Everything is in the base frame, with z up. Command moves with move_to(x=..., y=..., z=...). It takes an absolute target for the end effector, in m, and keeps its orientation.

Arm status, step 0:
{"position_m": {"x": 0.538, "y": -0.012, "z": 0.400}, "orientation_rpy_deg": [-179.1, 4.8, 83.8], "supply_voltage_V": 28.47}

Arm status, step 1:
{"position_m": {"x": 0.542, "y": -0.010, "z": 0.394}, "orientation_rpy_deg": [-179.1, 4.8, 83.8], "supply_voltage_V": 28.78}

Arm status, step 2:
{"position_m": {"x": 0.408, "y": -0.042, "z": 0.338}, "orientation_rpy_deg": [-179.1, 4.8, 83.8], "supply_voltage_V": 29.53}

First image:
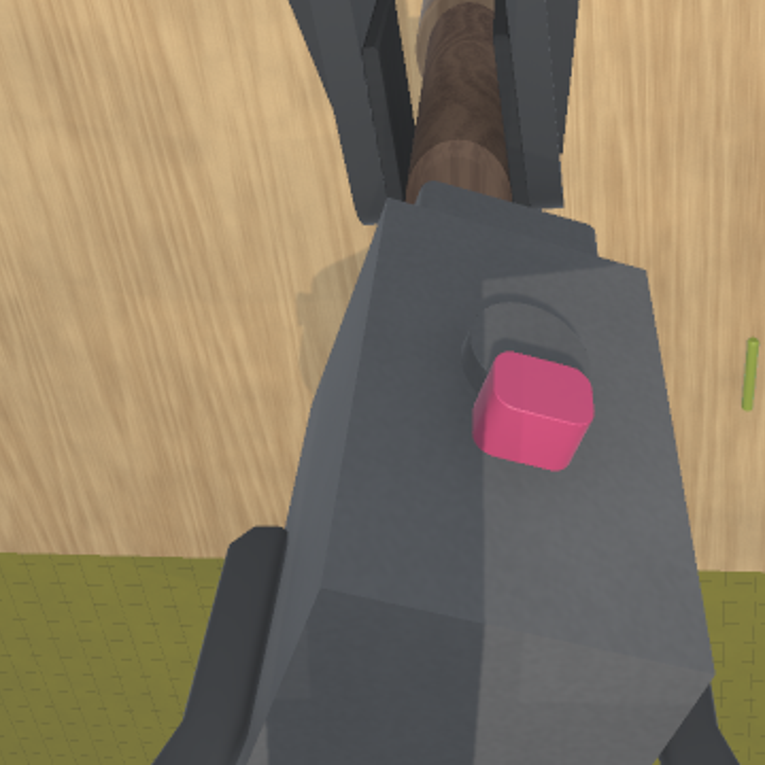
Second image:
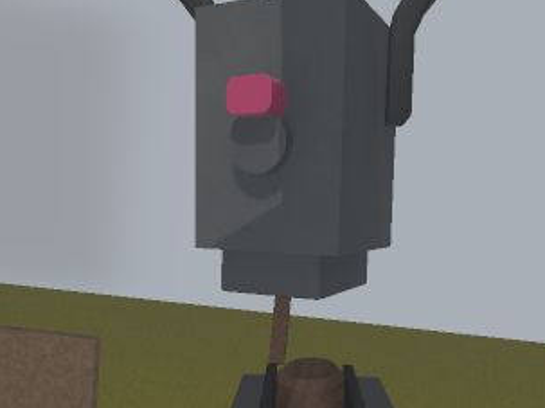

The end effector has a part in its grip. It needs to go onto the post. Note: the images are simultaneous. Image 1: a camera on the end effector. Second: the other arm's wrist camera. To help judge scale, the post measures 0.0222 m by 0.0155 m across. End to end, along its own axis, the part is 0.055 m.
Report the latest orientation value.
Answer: [-179.1, 4.8, 83.8]

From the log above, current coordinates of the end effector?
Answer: {"x": 0.408, "y": -0.042, "z": 0.338}

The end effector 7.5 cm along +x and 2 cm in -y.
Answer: move_to(x=0.483, y=-0.062, z=0.338)
